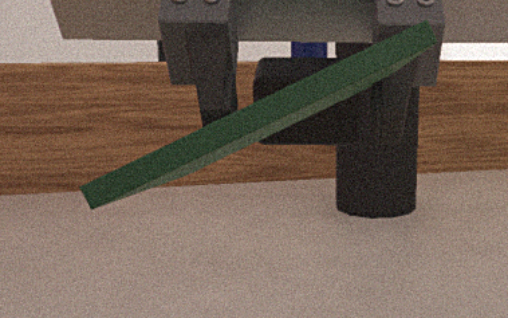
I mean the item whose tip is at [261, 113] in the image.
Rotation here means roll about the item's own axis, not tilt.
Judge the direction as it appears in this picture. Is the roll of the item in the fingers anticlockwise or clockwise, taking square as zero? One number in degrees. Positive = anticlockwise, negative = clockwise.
26
